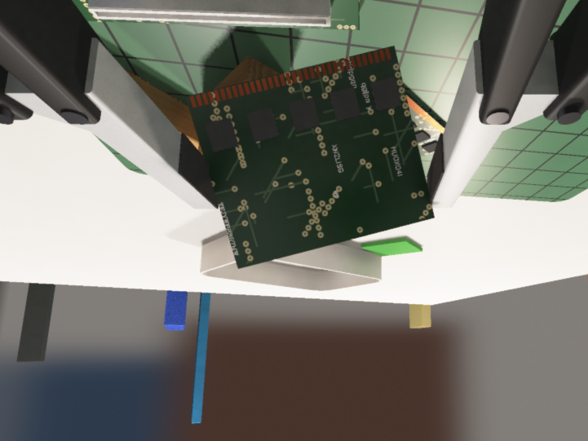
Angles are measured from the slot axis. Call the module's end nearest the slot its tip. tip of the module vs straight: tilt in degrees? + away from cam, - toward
-12.7°
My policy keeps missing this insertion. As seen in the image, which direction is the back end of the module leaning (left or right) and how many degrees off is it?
Right, 19.5 degrees
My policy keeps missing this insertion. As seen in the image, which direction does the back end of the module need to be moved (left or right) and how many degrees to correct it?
Left, 19.5 degrees
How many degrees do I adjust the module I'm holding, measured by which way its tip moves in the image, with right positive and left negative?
19.5°
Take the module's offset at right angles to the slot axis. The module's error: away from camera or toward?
Away from the camera.
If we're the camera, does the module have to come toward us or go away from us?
toward us
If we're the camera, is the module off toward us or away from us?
away from us
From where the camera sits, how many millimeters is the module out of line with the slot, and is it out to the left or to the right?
24.8 mm, to the right
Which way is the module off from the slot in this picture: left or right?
right
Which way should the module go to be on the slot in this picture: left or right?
left
